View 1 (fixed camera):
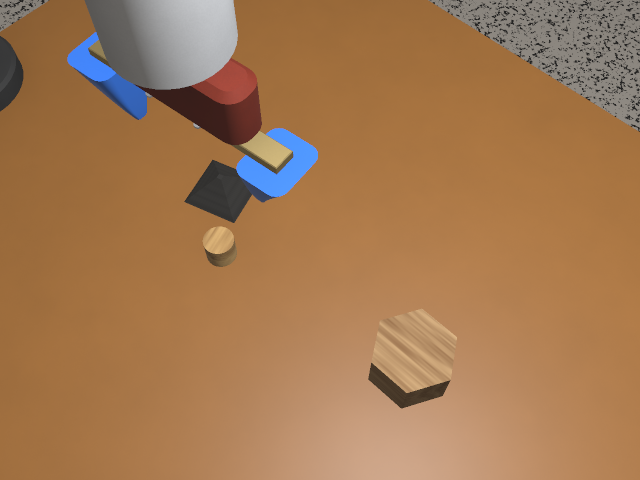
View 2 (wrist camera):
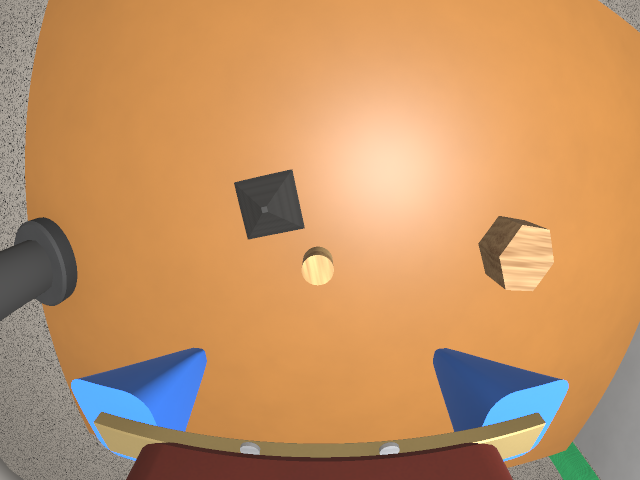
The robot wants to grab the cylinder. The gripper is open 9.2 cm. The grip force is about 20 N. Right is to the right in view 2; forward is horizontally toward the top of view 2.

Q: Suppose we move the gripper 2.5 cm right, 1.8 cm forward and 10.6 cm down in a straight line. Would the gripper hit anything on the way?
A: No.
